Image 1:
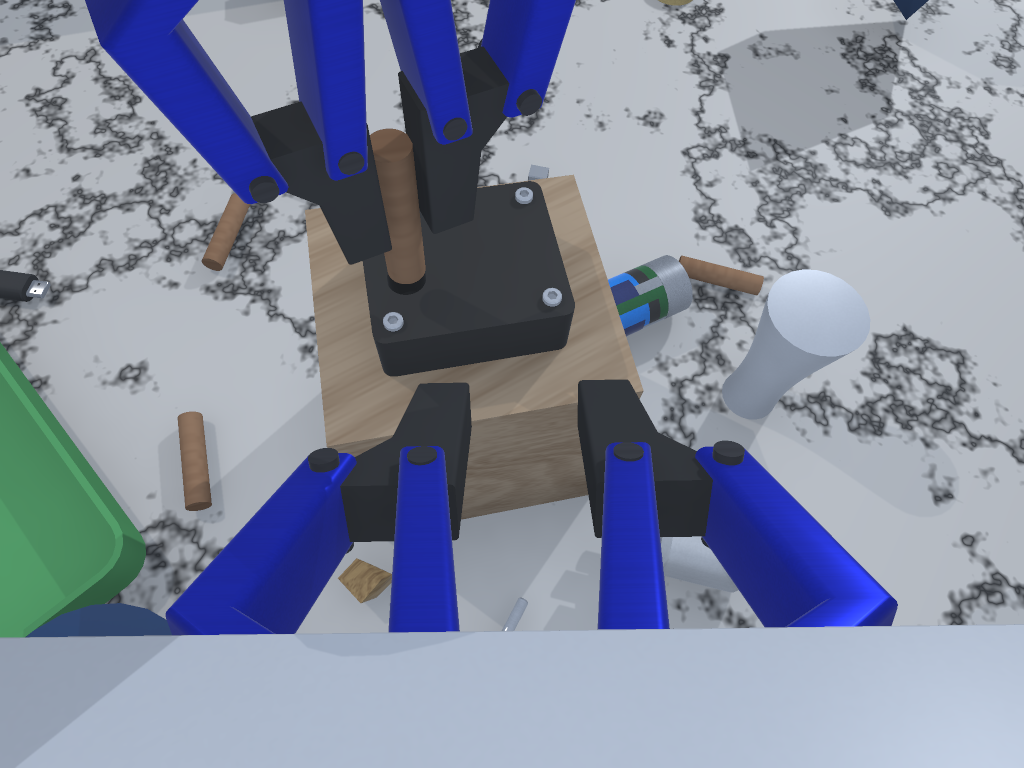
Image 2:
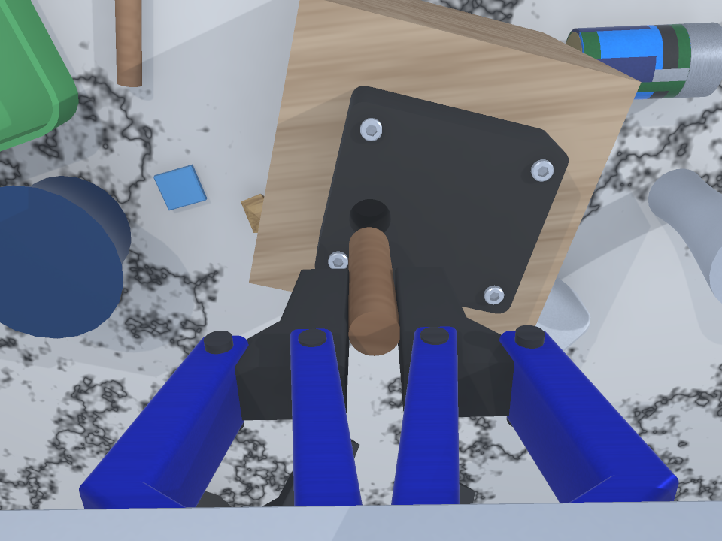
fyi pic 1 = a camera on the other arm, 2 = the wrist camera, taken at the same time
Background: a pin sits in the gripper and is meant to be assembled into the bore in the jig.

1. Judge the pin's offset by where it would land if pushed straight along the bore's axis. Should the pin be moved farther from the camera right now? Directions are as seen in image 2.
No
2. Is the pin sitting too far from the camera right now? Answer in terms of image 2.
Yes
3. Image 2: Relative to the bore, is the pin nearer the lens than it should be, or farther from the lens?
Farther
